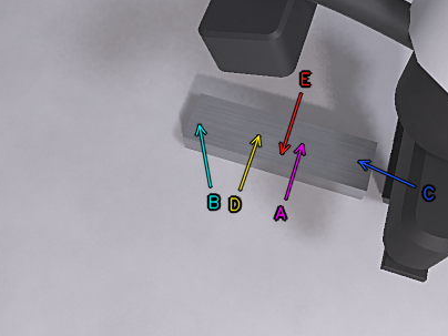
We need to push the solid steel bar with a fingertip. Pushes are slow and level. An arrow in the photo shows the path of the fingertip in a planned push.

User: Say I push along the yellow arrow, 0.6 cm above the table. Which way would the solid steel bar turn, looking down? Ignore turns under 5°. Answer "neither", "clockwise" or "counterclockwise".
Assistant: clockwise
